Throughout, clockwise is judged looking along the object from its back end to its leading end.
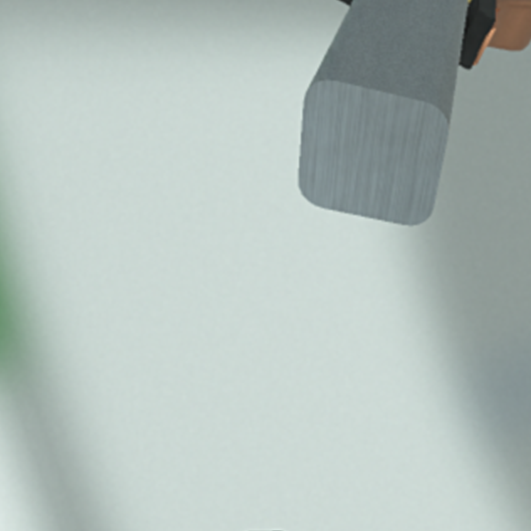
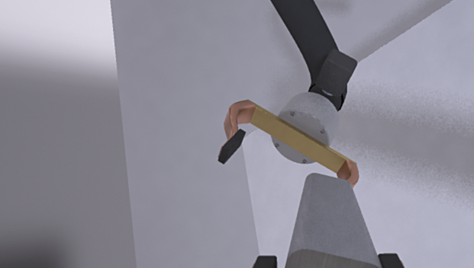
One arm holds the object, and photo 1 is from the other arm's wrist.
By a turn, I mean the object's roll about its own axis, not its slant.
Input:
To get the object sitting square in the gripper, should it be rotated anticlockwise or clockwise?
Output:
anticlockwise
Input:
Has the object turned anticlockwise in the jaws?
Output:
no
